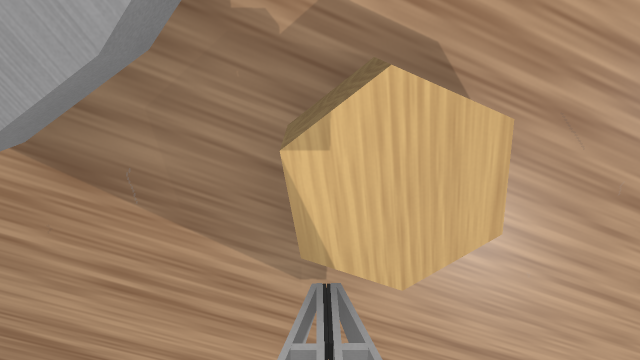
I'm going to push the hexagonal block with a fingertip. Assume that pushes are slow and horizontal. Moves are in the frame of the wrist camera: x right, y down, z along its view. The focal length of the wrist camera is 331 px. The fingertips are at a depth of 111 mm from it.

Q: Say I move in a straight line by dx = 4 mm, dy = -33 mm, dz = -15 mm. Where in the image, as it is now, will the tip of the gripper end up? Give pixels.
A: (341, 199)

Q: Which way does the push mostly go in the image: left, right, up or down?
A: up

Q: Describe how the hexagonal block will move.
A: It slides, and turns clockwise by about 5° (seen from above).

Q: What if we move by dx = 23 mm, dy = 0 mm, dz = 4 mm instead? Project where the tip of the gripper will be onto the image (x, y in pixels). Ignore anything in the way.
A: (391, 290)

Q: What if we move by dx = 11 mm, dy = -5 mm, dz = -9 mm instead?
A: (364, 290)
